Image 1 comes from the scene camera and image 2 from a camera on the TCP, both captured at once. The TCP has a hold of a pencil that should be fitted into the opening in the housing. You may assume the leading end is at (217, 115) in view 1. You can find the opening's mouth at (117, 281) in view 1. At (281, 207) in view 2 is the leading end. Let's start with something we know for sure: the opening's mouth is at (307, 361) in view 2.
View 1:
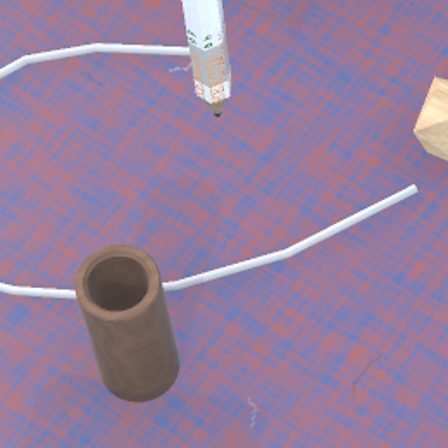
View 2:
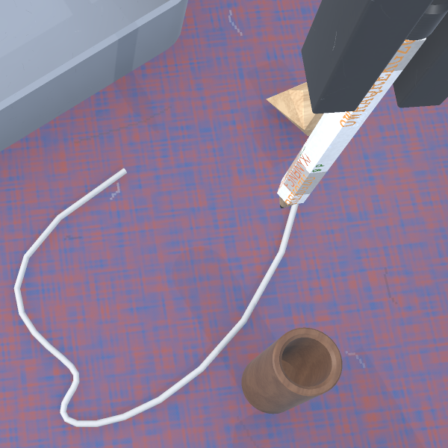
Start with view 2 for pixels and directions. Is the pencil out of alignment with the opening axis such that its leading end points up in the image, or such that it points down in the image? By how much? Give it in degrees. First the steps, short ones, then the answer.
Leading end at (281, 207)
30 mm back along its center line: (315, 157)
If it were straight, that would be at (315, 158)
The difference has a component of 1.1 px up in the image
At about 3.86 px/mm, that's 1.1 / 3.86 = 0.3 mm
Its back end leans asin(0.3 / 30) = 1° that way, so its leading end points down in the image
Answer: 1 deg down
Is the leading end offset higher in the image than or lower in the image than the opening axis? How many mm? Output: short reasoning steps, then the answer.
Leading end at (281, 207), opening at (307, 361)
Gap along the axis ≈ 10.4 mm
Pushed straight in, it lands at (272, 220)
Its miss has a component of 140.9 px up in the image
Scale that way ≈ 3.43 px/mm
Offset = 140.9 / 3.43 = 41.1 mm
Answer: 41.1 mm higher
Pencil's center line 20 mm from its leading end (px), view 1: (210, 61)
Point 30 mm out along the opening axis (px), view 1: (98, 208)
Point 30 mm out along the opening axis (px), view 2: (345, 337)
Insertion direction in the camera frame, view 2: [0.01, 0.28, 0.96]
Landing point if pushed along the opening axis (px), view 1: (222, 142)
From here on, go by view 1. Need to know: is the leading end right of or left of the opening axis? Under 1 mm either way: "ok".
Right
